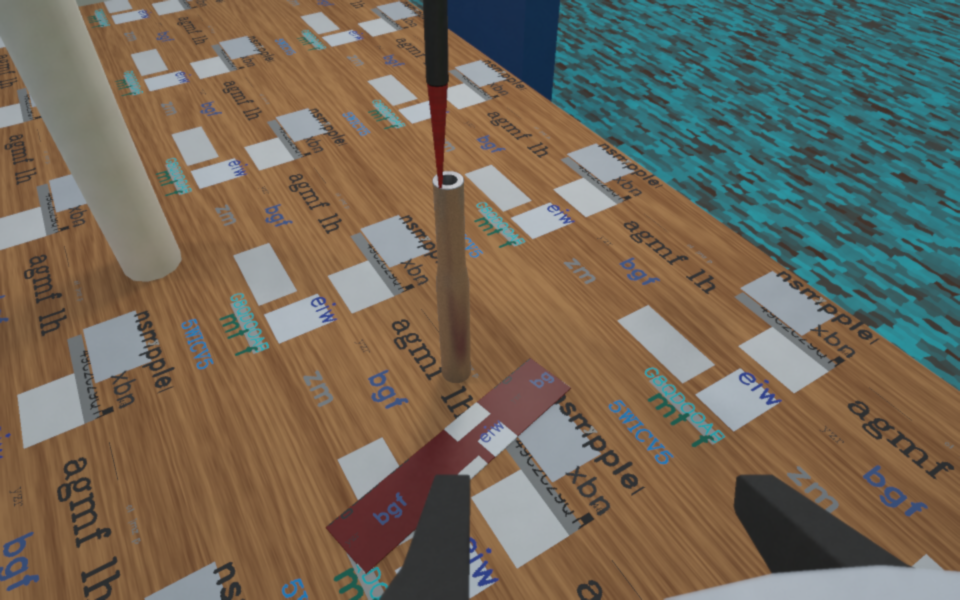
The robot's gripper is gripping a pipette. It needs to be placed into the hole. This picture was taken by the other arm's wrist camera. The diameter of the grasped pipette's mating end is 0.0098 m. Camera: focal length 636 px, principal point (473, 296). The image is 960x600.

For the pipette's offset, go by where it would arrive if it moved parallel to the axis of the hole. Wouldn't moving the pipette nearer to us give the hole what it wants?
No
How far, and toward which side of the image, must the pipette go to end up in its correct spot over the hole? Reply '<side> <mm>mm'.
right 4mm
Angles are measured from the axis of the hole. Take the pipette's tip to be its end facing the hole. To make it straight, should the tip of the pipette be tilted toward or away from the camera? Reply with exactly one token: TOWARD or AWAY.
AWAY
